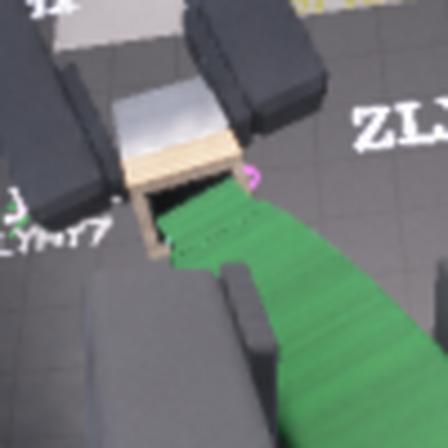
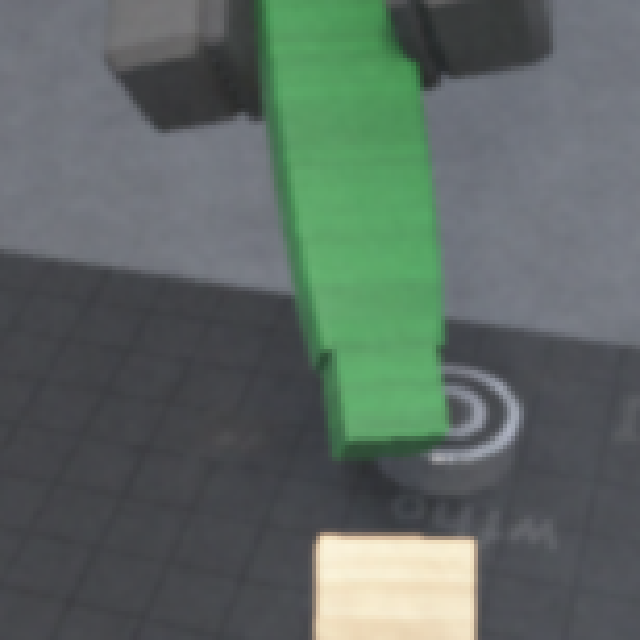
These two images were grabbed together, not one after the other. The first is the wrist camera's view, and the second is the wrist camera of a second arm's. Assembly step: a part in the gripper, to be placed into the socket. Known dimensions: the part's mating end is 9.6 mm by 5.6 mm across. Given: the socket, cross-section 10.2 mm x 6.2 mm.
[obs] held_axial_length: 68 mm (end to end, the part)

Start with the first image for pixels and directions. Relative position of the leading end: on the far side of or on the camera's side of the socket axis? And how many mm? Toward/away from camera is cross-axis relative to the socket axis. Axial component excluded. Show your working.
The first image: leading end at (204, 219), socket at (195, 207)
The second image: leading end at (390, 447), socket at (392, 552)
Let g be the gap along the axis, d the offset away from the first image's camera, and s the offset to the right in the first image
s ≈ 0.5 mm
In the first image it looks 1.6 mm out along the axis: 0.34 g + 0.94 d = 1.6
In the second image it looks 9.9 mm out along the axis: 0.96 g - 0.27 d + 0.02 s = 9.9
Solving: g = 9.8 mm, d = -1.8 mm
=> camera's side, 1.8 mm

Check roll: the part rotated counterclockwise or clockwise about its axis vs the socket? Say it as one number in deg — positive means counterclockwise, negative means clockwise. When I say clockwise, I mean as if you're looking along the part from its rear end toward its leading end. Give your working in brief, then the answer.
Across its leading end, its midline runs from (167, 239) to (240, 199)
Matched to the socket, that would run from (165, 232) to (242, 205)
So it's rolled about 11° counterclockwise
=> +11

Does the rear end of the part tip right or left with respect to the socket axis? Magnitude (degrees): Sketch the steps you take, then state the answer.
Leading end at (204, 219)
50 mm back along its center line: (365, 409)
If it were straight, that would be at (276, 433)
The difference has a component of 92.6 px right
At about 12.8 px/mm, that's 92.6 / 12.8 = 7.2 mm
Its rear end leans asin(7.2 / 50) = 8° that way, so its leading end points left
=> right, 8°

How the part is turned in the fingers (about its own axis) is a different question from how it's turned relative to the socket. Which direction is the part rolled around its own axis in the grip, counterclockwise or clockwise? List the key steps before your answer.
Across its leading end, its midline runs from (167, 239) to (240, 199)
Square in the fingers, that would run from (163, 222) to (244, 216)
So it's rolled about 27° counterclockwise
=> counterclockwise

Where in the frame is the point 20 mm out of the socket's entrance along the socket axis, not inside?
(216, 270)

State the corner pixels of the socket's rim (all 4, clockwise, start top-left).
(146, 195), (230, 170), (244, 218), (160, 243)

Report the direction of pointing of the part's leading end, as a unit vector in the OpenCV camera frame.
[-0.15, -0.22, 0.96]

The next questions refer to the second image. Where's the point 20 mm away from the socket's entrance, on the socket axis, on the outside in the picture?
(395, 353)

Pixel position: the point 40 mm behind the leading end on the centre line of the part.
(338, 79)

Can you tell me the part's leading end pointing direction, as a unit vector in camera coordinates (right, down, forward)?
[0.07, 0.96, -0.28]

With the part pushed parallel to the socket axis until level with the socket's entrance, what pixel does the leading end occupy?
(389, 547)

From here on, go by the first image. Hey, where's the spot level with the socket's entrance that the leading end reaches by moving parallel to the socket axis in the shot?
(194, 191)
